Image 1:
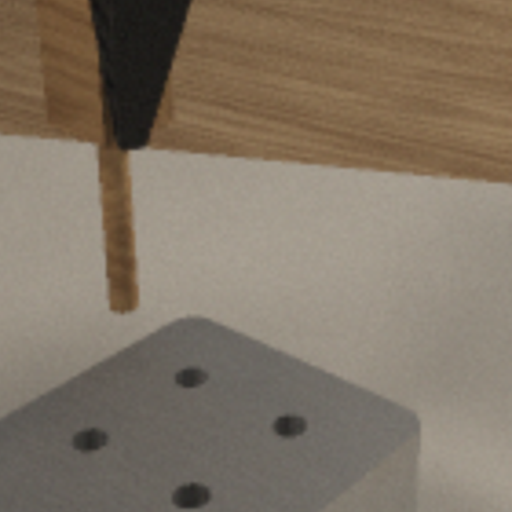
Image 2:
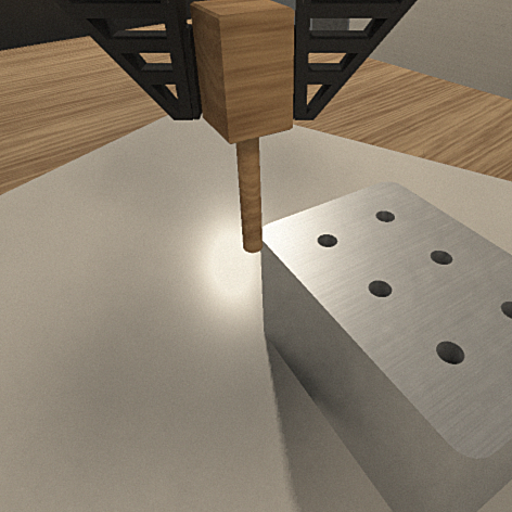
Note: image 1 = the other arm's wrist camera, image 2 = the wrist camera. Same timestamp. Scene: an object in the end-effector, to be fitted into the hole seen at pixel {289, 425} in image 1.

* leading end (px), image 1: (124, 305)
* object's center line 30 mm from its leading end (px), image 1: (113, 152)
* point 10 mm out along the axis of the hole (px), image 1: (289, 372)
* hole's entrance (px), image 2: (385, 216)
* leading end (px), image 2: (252, 246)
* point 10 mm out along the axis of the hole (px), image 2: (389, 188)
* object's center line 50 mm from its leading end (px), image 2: (243, 54)
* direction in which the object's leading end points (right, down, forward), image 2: [0.00, 0.82, 0.58]
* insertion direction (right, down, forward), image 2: [0.00, 0.82, 0.58]
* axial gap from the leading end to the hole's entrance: 4 mm
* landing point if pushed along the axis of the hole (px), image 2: (253, 257)
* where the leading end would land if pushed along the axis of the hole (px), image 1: (125, 324)
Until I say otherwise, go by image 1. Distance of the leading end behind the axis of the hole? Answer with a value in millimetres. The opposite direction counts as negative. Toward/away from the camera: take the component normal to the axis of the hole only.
34
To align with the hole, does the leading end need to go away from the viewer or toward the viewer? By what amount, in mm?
toward, 34 mm
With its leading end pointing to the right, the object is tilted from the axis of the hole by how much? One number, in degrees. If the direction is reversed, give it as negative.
0
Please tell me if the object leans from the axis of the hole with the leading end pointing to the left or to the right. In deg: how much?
0°
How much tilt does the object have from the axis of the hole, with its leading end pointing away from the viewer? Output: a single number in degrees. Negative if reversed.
0
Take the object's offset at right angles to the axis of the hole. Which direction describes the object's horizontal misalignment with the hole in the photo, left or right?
Left
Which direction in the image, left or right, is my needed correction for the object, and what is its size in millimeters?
Right, 27 mm
